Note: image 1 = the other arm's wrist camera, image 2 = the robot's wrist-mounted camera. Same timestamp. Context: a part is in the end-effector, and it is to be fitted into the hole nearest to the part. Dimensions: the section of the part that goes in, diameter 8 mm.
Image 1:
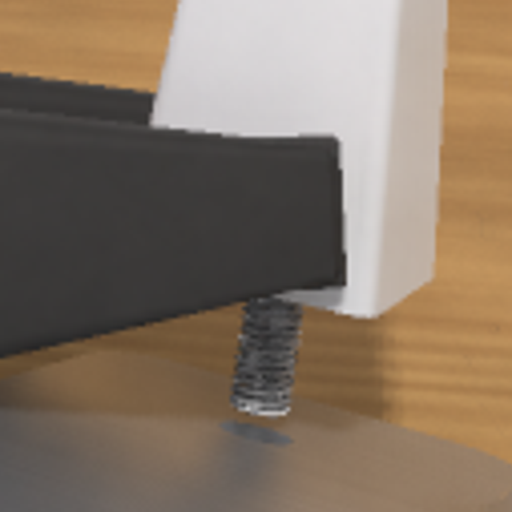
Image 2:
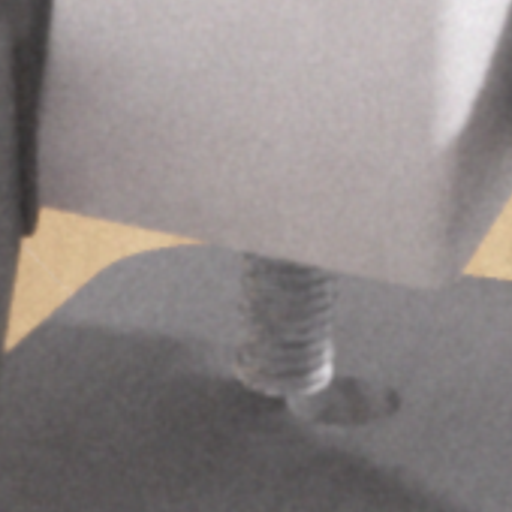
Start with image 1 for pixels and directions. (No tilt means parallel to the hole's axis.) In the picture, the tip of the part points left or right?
right

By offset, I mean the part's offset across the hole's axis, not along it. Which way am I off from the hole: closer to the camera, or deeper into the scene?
Deeper into the scene.

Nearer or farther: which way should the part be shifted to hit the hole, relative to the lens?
Nearer

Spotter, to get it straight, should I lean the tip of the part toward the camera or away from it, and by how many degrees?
Toward the camera, 4°
